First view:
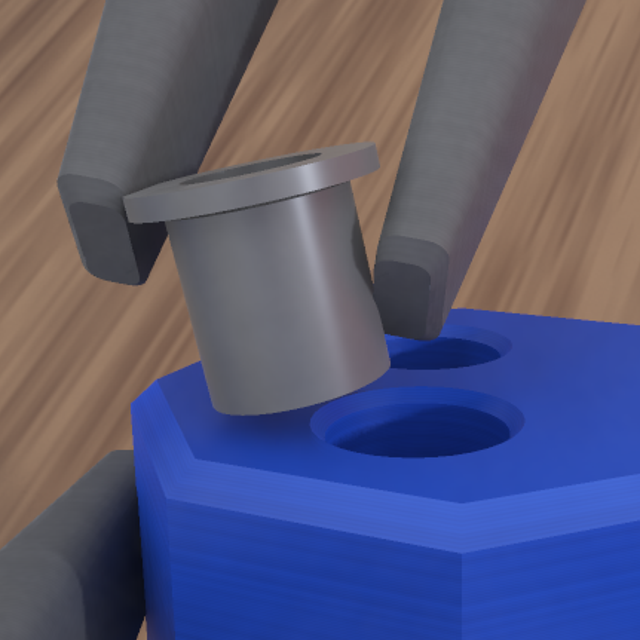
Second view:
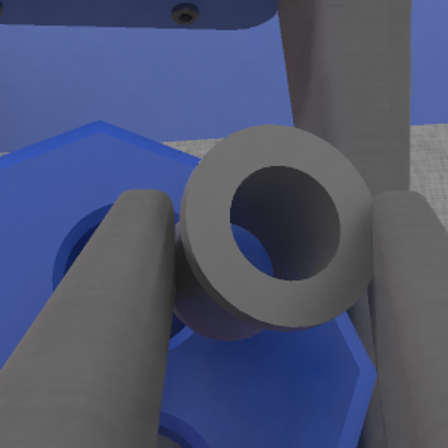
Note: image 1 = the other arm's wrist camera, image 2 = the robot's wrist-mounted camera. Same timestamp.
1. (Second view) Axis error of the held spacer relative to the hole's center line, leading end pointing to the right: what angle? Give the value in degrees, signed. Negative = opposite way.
-10.7
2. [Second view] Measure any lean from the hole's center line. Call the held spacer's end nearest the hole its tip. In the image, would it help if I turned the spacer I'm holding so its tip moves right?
Yes
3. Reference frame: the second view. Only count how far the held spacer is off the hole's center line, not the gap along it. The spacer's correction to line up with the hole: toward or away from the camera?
Toward
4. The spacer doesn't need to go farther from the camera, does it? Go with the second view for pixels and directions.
No, it doesn't.
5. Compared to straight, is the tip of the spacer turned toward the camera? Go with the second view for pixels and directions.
Yes
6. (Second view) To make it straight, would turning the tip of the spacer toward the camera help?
No
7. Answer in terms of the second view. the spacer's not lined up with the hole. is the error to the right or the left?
to the right
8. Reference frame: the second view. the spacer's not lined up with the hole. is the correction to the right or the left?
to the left
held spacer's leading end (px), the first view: [302, 382]
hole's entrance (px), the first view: [417, 418]
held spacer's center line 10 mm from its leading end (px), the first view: [275, 269]
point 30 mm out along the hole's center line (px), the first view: [414, 61]
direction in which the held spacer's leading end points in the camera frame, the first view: [0.20, 0.96, 0.21]
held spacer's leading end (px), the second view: [224, 272]
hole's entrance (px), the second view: [134, 277]
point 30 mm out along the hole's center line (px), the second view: [156, 185]
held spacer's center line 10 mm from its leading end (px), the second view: [255, 247]
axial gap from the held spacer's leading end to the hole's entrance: 3.1 mm
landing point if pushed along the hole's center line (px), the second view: [220, 280]
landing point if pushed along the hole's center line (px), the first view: [303, 416]
